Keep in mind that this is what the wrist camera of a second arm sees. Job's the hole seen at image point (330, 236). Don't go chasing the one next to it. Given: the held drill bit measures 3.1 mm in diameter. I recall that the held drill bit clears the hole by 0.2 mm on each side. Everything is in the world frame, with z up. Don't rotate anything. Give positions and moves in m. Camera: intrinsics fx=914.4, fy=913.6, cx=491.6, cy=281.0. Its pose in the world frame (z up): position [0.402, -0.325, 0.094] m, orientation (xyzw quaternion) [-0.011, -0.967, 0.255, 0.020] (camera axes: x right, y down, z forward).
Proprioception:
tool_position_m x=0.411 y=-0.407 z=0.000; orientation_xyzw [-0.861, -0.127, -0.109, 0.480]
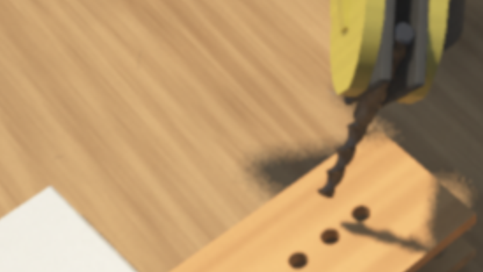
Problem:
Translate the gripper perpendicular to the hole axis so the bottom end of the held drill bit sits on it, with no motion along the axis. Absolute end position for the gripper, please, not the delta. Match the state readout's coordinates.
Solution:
x=0.411 y=-0.404 z=0.000
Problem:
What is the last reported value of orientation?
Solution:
[-0.861, -0.127, -0.109, 0.480]
